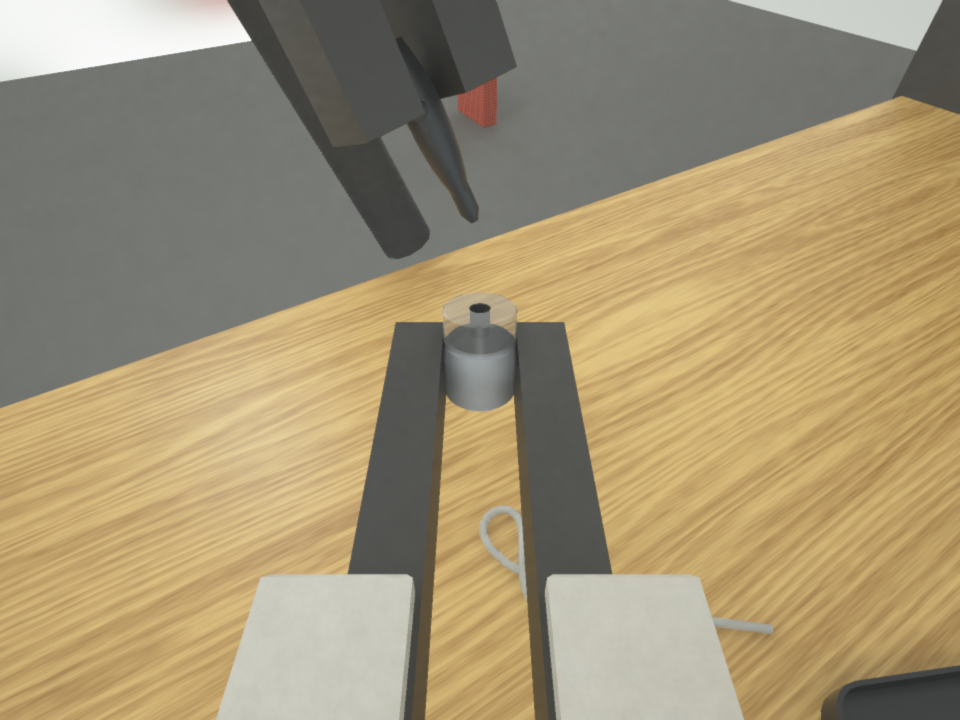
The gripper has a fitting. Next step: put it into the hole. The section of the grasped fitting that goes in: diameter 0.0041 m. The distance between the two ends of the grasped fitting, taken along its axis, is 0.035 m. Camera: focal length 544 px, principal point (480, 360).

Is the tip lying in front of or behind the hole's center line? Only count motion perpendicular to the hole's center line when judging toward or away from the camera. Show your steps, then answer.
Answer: Tip at (474, 220), hole at (479, 308)
Gap along the axis ≈ 20.7 mm
Pushed straight in, it lands at (474, 311)
Its miss has a component of 2.9 px toward the viewer
Scale that way ≈ 2.05 px/mm
Offset = 2.9 / 2.05 = 1.4 mm
Final answer: In front
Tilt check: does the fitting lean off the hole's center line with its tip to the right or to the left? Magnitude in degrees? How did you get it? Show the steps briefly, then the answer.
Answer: Tip at (474, 220)
20 mm back along its center line: (430, 125)
If it were straight, that would be at (473, 114)
The difference has a component of 43.8 px to the left
At about 5.41 px/mm, that's 43.8 / 5.41 = 8.1 mm
Its tail end leans asin(8.1 / 20) = 24° that way, so its tip points to the right
Final answer: 24° right
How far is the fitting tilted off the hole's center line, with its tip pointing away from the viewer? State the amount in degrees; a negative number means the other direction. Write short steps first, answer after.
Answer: If it were straight, the fitting would be seen about 72° from end-on
It's seen about 72° from end-on
Its tail end leans 72 - 72 = 0°
Final answer: 0
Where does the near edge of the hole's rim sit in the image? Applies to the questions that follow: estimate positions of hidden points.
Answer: (480, 312)
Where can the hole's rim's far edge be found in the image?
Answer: (479, 303)
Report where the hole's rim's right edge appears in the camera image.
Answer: (489, 308)
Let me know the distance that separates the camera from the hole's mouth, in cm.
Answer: 12.4 cm
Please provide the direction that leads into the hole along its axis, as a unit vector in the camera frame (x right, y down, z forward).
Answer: [0.00, 0.84, 0.54]
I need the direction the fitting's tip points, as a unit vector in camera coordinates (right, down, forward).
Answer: [0.40, 0.76, 0.51]
